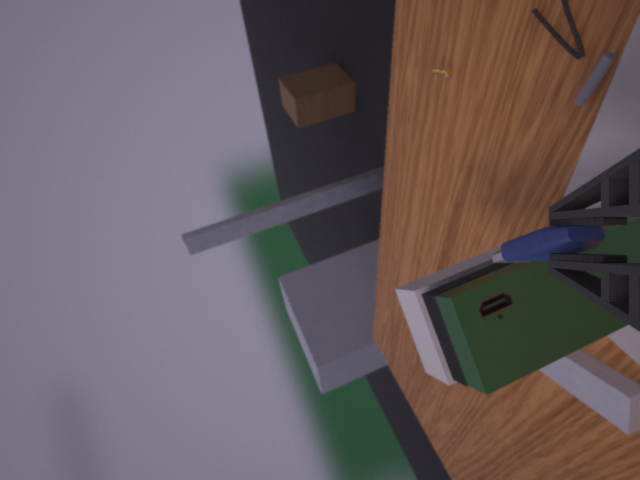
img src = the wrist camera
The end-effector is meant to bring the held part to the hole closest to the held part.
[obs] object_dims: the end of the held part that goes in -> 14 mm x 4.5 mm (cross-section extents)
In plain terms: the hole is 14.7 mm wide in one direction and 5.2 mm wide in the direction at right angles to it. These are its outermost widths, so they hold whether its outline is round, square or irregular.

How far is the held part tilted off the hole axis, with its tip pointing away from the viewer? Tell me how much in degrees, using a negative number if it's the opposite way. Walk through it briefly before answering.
Tip at (509, 256)
30 mm back along its center line: (568, 238)
If it were straight, that would be at (575, 252)
The difference has a component of 5.7 px toward the viewer
At about 2.93 px/mm, that's 5.7 / 2.93 = 1.9 mm
Its tail end leans asin(1.9 / 30) = 4° that way, so its tip points away from the viewer
Answer: 4
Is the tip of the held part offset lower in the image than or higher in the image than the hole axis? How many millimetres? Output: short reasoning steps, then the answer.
Tip at (509, 256), hole at (495, 304)
Gap along the axis ≈ 17.3 mm
Pushed straight in, it lands at (482, 258)
Its miss has a component of 45.5 px toward the top of the picture
Scale that way ≈ 2.43 px/mm
Offset = 45.5 / 2.43 = 18.7 mm
Answer: higher, 18.7 mm
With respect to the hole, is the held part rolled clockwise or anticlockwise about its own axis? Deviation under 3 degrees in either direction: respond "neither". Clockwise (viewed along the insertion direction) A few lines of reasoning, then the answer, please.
Across its tip, its midline runs from (508, 250) to (510, 262)
Matched to the hole, that would run from (506, 250) to (512, 262)
So it's rolled about 20° clockwise
Answer: clockwise
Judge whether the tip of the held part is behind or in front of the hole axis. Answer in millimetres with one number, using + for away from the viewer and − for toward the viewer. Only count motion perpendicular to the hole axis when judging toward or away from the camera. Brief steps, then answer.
Tip at (509, 256), hole at (495, 304)
Gap along the axis ≈ 17.3 mm
Pushed straight in, it lands at (482, 258)
Its miss has a component of 13.1 px toward the viewer
Scale that way ≈ 2.19 px/mm
Offset = 13.1 / 2.19 = 6.0 mm
Answer: -6.0
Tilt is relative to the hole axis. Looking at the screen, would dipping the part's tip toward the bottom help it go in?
No
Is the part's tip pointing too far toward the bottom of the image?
Yes
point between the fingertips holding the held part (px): (560, 240)
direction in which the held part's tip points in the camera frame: [-0.12, 0.22, 0.97]
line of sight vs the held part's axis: 34 degrees
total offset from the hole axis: 19.7 mm
